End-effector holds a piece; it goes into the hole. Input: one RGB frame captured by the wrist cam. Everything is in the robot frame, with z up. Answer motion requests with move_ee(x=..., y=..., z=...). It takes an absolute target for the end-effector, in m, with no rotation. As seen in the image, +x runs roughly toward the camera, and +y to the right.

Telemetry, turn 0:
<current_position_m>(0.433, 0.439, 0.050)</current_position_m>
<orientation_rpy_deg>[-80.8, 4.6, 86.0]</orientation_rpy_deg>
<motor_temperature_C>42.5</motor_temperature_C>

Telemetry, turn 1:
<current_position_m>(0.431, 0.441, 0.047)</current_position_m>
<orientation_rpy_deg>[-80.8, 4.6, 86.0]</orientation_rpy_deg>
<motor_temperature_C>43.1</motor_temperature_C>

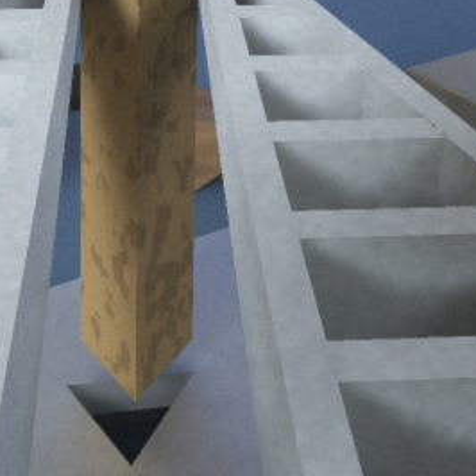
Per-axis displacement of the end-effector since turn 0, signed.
(-0.002, 0.002, -0.003)
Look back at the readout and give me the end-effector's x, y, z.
(0.431, 0.441, 0.047)
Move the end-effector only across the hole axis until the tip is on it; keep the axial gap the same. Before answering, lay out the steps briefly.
Now at (0.431, 0.441, 0.047)
Move by (0.004, -0.001, 0.000)
x: 0.431 + 0.004 = 0.435
y: 0.441 - 0.001 = 0.440
z: 0.047 + 0.000 = 0.047
Answer: move_ee(x=0.435, y=0.440, z=0.047)
